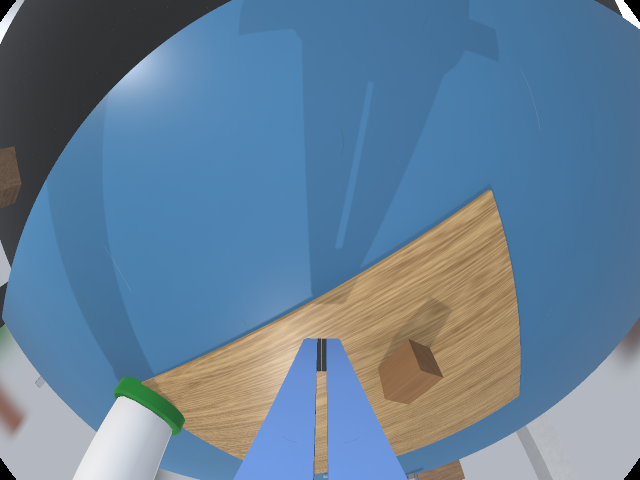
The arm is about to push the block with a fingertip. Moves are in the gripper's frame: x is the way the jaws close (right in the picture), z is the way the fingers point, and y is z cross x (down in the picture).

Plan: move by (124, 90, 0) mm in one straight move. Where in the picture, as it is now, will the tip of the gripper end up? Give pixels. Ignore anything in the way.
(465, 400)

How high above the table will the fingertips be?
14 mm

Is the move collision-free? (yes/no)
no

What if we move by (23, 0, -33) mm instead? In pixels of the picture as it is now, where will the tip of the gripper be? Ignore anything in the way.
(376, 390)
